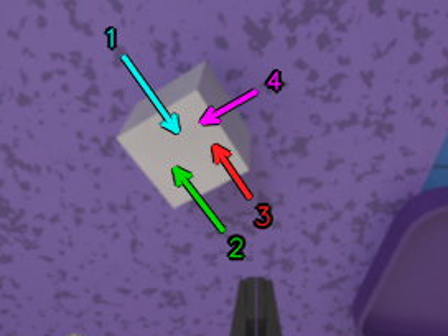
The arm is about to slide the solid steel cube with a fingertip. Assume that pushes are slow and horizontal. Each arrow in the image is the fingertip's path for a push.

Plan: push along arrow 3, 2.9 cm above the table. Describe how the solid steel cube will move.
It slides, and turns counterclockwise by about 15° (seen from above).
